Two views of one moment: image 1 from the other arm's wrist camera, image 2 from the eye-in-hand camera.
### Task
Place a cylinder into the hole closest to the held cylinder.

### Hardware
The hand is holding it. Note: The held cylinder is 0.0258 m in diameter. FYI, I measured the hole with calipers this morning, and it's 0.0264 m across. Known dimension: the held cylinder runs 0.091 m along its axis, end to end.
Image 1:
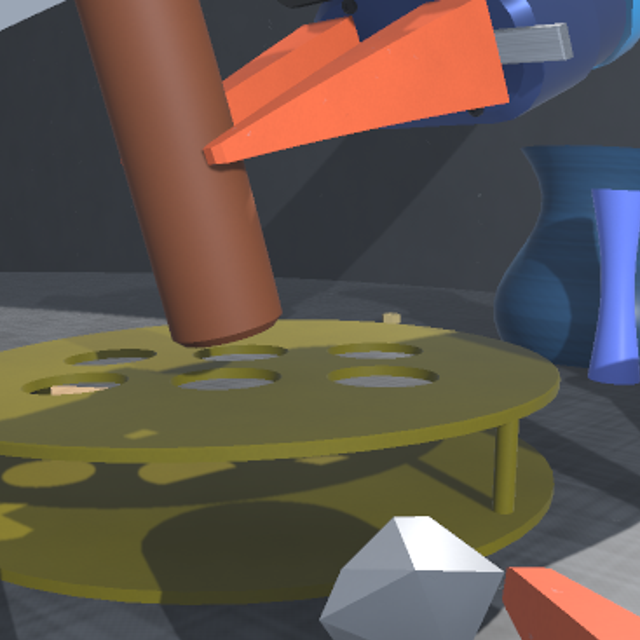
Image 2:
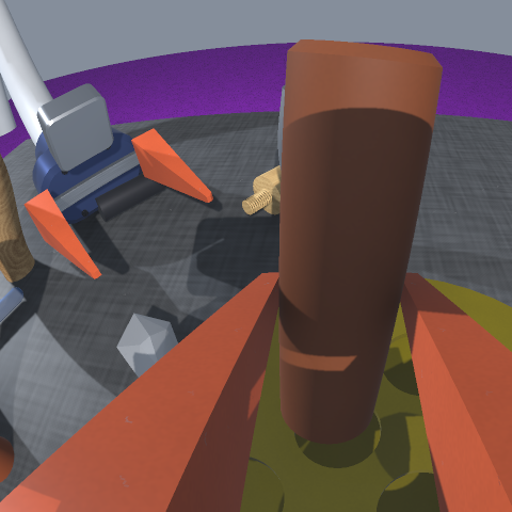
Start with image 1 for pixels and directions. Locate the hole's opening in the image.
(225, 378)

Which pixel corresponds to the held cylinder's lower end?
(229, 332)

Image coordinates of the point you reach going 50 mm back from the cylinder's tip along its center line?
(171, 119)

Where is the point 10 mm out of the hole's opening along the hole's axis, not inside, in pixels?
(223, 335)

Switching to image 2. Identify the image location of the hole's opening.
(337, 427)

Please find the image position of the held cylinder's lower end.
(326, 409)

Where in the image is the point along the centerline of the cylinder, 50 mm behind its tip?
(343, 256)

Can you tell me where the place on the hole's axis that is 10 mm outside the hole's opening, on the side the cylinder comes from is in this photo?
(337, 414)

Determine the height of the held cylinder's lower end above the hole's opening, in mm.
11.0 mm

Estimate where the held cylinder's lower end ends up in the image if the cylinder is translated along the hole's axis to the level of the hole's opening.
(327, 424)

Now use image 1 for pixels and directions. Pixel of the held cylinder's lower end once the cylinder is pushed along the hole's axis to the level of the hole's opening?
(231, 380)

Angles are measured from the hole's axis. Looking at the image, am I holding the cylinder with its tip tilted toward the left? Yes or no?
No

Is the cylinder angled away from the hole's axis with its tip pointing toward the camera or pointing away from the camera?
Away

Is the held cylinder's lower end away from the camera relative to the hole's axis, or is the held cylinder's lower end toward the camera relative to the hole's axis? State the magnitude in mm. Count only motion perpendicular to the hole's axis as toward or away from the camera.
Toward, 2.9 mm

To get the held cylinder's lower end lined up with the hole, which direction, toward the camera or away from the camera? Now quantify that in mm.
Away, 2.9 mm

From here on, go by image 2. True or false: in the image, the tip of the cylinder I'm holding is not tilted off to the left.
False

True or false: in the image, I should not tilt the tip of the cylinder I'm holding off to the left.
True
